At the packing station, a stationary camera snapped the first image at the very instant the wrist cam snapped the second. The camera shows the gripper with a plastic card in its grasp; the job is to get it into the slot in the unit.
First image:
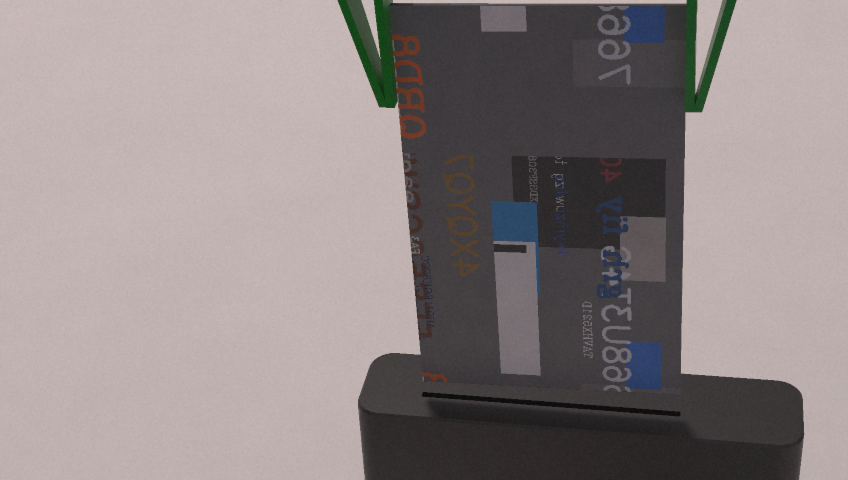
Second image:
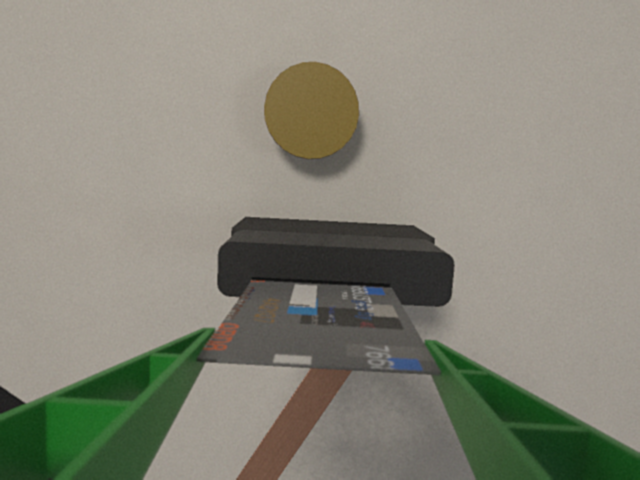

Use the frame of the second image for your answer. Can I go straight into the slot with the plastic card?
Yes. It's lined up and straight, so push it straight in.
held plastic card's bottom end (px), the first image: [549, 387]
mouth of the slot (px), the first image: [549, 404]
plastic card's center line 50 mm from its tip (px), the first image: [541, 178]
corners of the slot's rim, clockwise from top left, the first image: [425, 392], [677, 411], [676, 416], [424, 396]
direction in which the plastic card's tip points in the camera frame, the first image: [0.08, 0.86, 0.51]
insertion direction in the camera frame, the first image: [0.05, 0.84, 0.54]
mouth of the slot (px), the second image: [321, 282]
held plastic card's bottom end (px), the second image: [321, 285]
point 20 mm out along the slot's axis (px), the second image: [322, 294]
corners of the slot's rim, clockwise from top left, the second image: [253, 276], [388, 283], [388, 287], [253, 280]
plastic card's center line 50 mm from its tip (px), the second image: [320, 321]
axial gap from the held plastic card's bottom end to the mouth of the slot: 4.7 mm
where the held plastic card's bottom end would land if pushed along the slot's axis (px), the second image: [321, 282]
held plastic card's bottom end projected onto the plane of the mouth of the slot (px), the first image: [549, 404]
